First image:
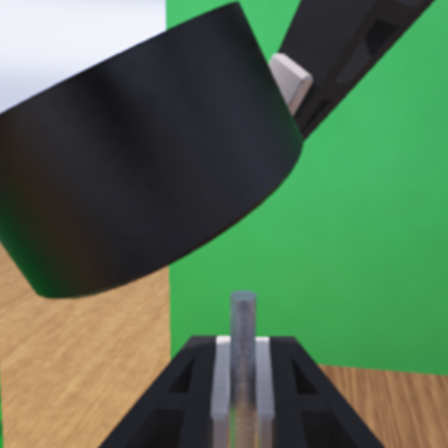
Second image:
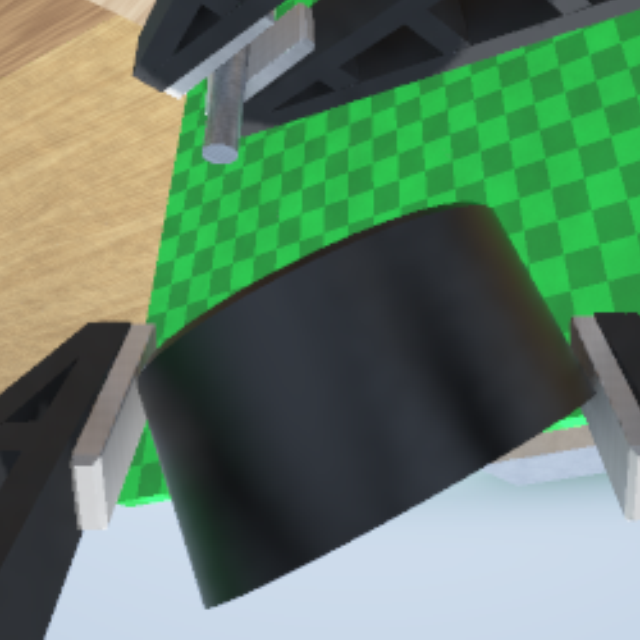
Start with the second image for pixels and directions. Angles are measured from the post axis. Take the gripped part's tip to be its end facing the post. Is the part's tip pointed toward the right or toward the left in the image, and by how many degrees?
Toward the left, 26°
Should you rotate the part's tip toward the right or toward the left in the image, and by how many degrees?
Toward the right, 26°
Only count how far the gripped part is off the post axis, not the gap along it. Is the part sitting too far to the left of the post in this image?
No
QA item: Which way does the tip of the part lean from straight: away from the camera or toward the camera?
The tip leans 11° toward the camera.
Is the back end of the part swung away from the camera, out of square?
Yes
